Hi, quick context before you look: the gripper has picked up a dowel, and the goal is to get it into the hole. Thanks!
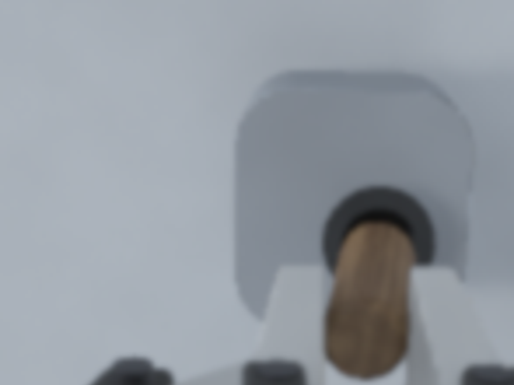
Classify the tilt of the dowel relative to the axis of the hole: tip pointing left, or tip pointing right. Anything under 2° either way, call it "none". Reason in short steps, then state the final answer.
Tip at [378, 256]
30 mm back along its center line: [368, 313]
If it were straight, that would be at [388, 312]
The difference has a component of 19.8 px left
At about 6.88 px/mm, that's 19.8 / 6.88 = 2.9 mm
Its tail end leans asin(2.9 / 30) = 6° that way, so its tip points right
So: Right
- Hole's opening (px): [379, 244]
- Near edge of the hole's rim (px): [372, 208]
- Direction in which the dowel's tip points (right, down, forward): [0.09, -0.31, 0.95]
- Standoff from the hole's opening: 9.4 mm
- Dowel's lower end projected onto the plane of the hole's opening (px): [375, 241]
